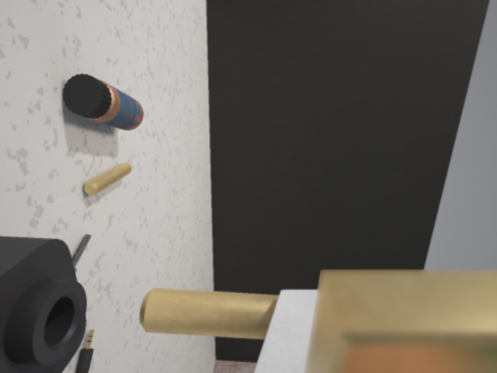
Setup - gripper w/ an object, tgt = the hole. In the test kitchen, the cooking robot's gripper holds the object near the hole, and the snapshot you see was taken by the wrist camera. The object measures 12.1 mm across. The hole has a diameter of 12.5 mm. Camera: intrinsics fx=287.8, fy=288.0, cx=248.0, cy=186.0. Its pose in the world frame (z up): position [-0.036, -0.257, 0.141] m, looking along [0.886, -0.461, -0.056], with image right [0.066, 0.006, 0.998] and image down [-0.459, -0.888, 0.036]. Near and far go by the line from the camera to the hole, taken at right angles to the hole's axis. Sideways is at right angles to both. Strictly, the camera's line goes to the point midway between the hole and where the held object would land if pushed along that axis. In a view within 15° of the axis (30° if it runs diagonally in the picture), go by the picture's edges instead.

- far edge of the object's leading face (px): (147, 309)
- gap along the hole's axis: 21.4 mm
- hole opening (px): (63, 320)
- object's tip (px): (144, 309)
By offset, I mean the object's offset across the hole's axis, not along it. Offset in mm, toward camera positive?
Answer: -2.8 mm
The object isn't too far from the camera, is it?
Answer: Yes, it is.
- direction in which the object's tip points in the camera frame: [-1.00, -0.07, -0.03]
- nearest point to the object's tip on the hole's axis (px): (137, 325)
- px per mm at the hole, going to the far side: 2.2
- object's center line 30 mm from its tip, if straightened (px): (245, 315)
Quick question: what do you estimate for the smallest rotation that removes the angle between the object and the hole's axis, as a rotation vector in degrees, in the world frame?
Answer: [-4, -3, 0]
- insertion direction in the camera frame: [-1.00, -0.04, 0.06]
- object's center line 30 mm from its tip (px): (245, 315)
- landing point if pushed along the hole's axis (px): (74, 304)
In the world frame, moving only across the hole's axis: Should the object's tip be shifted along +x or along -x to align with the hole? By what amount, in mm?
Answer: -x, 5.2 mm
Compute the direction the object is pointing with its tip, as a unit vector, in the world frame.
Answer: [-0.06, 0.07, -1.00]
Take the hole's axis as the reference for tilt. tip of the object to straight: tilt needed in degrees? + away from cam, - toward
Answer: +5.3°
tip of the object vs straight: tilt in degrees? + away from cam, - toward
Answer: -5.3°
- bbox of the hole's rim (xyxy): [46, 297, 77, 345]
